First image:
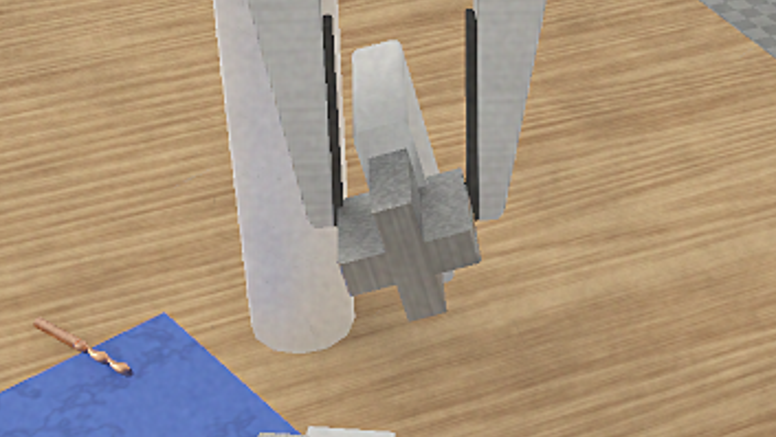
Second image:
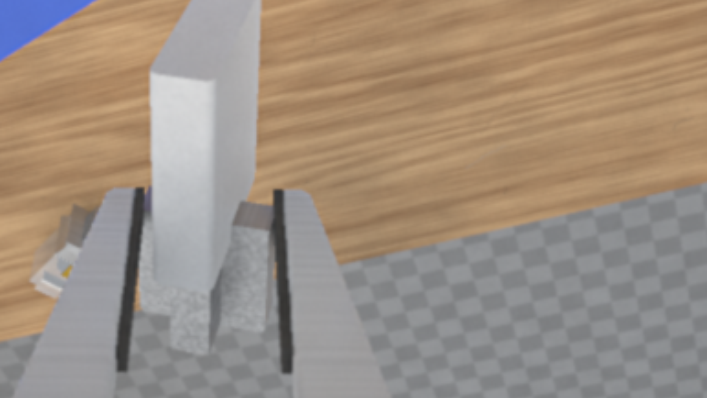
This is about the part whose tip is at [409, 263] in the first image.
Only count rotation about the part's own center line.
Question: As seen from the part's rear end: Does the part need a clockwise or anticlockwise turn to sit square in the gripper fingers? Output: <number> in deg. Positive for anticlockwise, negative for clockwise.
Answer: 14
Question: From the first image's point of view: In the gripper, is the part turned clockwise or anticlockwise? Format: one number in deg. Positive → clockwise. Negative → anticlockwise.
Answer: -14
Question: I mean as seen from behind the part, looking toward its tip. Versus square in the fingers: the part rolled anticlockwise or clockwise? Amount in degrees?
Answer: clockwise, 14°
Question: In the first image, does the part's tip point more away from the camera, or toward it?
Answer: toward
